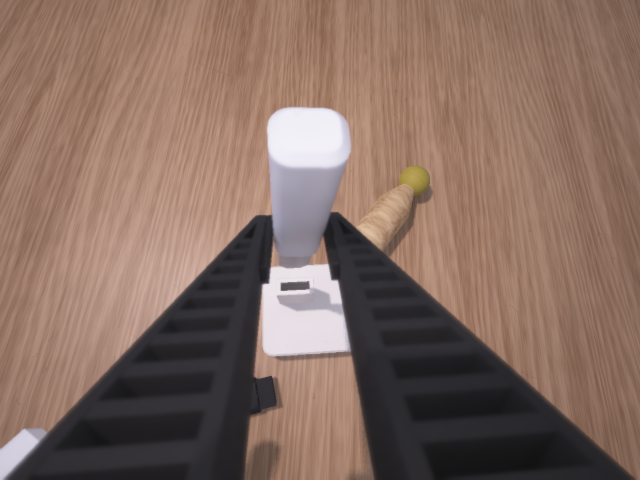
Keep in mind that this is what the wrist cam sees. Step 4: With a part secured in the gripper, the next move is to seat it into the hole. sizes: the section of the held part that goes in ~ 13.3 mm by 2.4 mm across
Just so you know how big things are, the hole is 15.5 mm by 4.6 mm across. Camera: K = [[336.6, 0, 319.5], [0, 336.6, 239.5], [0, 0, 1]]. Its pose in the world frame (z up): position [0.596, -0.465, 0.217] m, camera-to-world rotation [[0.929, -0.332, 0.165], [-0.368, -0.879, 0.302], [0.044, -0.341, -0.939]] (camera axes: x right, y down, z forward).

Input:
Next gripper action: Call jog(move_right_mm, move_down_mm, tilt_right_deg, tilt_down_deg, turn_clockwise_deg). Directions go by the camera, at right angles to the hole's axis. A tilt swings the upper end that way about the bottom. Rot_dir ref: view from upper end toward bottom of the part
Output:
jog(0.2, 3.1, -4, 0, 0)
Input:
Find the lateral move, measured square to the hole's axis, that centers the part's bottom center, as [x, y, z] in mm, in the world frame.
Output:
[-0.9, -3.0, 0.0]
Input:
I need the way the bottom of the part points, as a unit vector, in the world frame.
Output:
[-0.06, 0.03, -1.00]
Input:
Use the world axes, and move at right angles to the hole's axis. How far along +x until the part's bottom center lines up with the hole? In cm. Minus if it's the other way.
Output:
-0.09
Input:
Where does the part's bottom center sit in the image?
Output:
(293, 267)
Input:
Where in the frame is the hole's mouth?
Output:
(295, 286)
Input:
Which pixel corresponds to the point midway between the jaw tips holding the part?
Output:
(297, 221)
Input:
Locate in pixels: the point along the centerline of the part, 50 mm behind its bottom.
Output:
(298, 226)
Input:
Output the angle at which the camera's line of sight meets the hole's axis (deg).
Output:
12.3 deg
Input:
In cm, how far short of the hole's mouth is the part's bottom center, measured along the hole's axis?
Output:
Unclear when looking along the axis: roughly 2.20 to 4.10 cm. A side view would settle it.
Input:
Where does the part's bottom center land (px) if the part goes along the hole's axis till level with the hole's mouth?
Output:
(294, 280)
